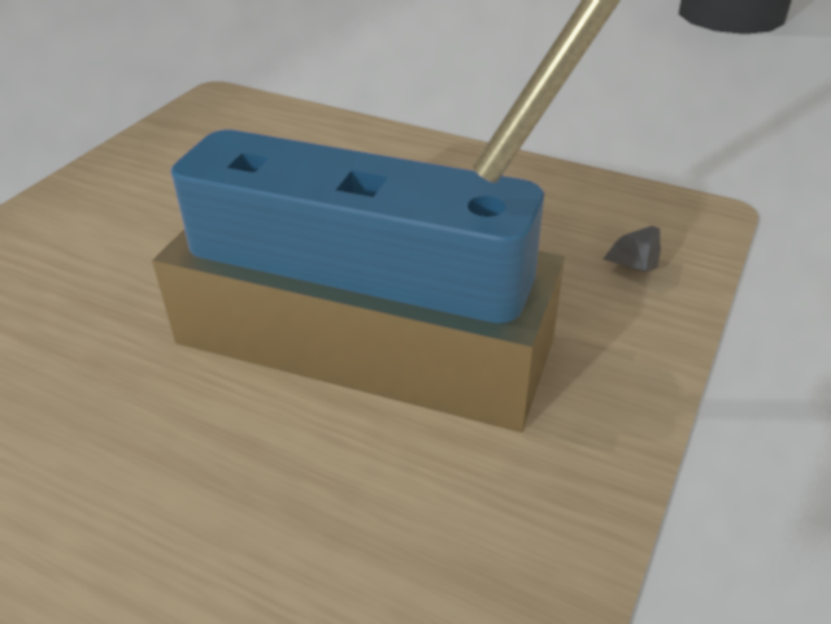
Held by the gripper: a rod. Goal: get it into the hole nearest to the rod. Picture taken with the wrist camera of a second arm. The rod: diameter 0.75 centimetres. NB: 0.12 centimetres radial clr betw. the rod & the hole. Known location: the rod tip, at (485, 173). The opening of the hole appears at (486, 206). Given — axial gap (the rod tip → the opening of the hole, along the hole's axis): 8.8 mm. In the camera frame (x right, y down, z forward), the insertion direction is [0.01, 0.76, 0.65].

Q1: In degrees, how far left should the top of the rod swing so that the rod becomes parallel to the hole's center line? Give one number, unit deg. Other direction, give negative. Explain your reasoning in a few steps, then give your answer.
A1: Tip at (485, 173)
30 mm back along its center line: (555, 69)
If it were straight, that would be at (491, 57)
The difference has a component of 65.5 px right
At about 4.38 px/mm, that's 65.5 / 4.38 = 15.0 mm
Its top leans asin(15.0 / 30) = 30° that way, so its tip points left
Final answer: 30

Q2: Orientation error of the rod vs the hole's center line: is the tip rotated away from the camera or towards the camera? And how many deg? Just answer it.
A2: Towards, 12°

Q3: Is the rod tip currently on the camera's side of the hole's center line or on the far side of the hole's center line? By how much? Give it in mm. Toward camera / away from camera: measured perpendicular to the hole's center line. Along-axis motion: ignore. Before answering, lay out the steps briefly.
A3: Tip at (485, 173), hole at (486, 206)
Gap along the axis ≈ 8.8 mm
Pushed straight in, it lands at (483, 203)
Its miss has a component of 2.5 px away from the camera
Scale that way ≈ 2.12 px/mm
Offset = 2.5 / 2.12 = 1.2 mm
Final answer: Far side, 1.2 mm

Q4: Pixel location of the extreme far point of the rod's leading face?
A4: (484, 168)

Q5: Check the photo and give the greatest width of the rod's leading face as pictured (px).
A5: 30 px

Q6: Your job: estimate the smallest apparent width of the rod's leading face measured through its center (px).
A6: 8 px

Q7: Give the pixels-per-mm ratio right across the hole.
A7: 3.9

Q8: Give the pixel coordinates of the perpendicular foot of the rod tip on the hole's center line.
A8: (488, 176)
